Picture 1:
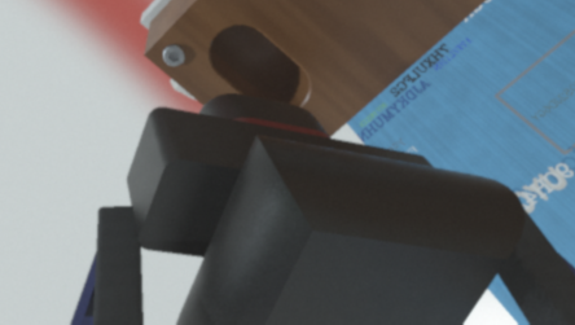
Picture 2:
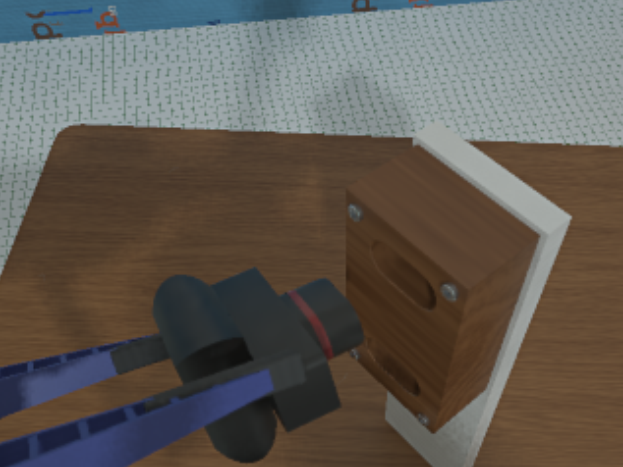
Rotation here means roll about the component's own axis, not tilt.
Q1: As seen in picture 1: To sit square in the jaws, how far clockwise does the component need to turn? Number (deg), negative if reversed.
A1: -17

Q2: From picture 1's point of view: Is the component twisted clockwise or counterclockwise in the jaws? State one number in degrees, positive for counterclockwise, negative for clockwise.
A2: -17

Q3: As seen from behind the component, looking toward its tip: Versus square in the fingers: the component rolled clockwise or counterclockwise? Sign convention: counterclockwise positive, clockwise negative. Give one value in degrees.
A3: -17

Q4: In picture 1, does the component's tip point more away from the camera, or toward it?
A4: Away

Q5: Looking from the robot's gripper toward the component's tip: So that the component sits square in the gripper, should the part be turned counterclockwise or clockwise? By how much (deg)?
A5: Counterclockwise, 17 degrees
